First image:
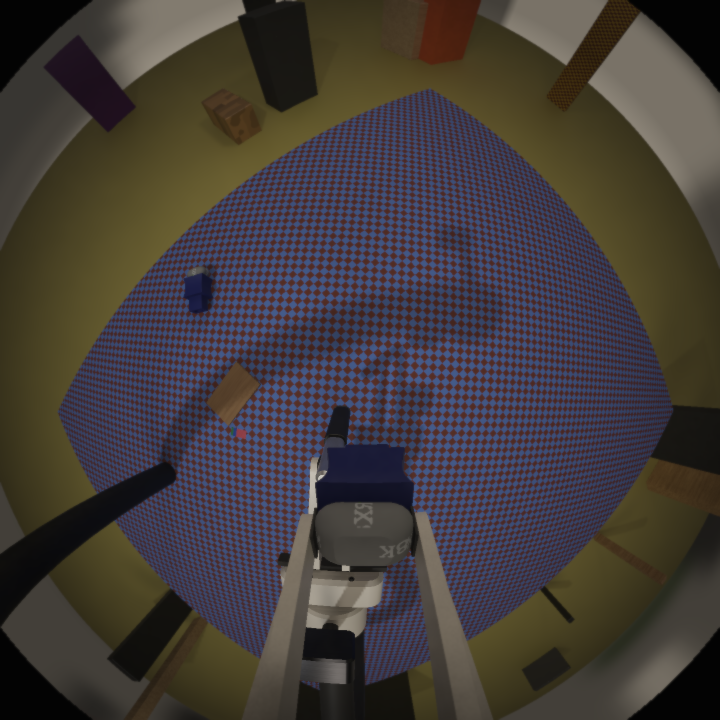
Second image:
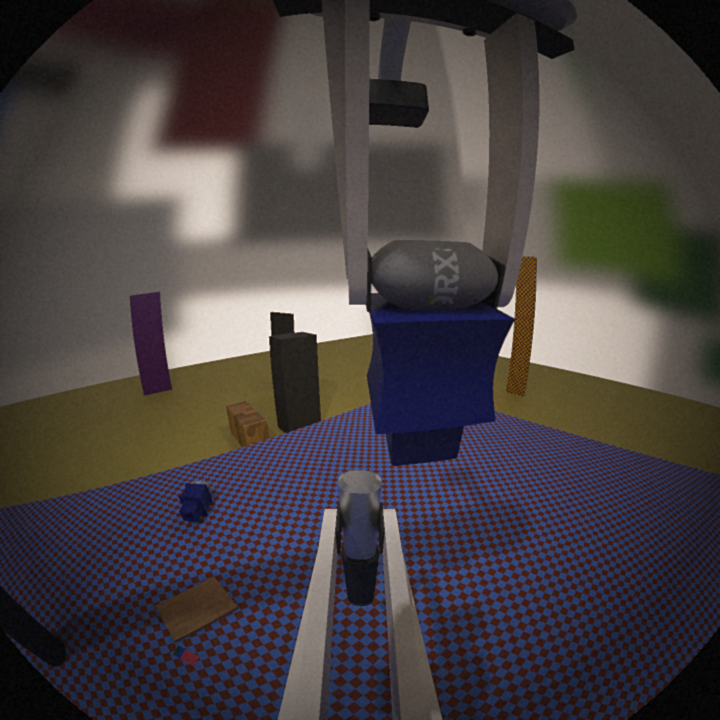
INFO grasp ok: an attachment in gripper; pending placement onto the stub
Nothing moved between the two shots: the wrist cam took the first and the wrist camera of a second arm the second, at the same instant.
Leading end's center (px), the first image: (366, 460)
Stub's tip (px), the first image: (327, 479)
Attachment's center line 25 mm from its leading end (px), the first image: (366, 481)
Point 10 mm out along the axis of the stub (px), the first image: (325, 488)
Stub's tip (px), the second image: (359, 478)
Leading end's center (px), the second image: (419, 444)
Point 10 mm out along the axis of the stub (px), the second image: (359, 458)
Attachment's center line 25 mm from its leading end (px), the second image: (424, 393)
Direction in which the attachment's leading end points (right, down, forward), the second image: [0.04, 0.91, 0.41]
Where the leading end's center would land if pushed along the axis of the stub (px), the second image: (419, 446)
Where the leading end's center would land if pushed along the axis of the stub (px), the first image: (366, 459)
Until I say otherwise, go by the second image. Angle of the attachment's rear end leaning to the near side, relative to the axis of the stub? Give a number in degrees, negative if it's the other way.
0
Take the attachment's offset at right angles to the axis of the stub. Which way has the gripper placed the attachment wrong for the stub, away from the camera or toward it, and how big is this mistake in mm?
Away from the camera, 20 mm.
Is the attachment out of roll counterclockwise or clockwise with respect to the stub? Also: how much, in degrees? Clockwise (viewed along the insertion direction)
5° counterclockwise
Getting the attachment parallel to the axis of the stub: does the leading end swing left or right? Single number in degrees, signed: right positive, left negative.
-2
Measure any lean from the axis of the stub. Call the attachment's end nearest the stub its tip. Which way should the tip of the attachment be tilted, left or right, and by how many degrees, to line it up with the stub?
Left, 2 degrees
